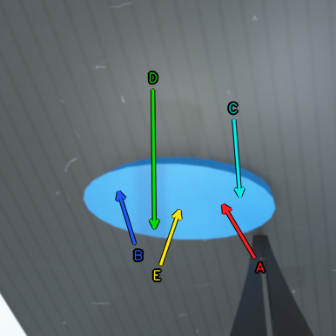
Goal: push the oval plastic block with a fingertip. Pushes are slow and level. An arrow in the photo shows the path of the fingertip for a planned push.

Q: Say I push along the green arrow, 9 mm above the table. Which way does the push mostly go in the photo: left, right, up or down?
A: down

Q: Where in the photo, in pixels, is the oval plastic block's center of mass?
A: (183, 198)

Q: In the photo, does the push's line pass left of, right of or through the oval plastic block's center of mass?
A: Left of it

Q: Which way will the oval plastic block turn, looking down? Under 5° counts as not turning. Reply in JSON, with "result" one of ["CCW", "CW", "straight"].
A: {"result": "CCW"}
